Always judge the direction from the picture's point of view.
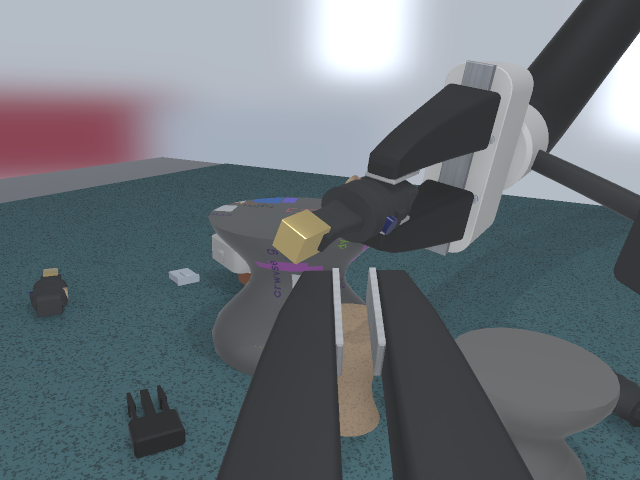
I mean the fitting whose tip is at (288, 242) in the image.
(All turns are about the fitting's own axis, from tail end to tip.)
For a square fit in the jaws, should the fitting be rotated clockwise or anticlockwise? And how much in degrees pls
17° anticlockwise
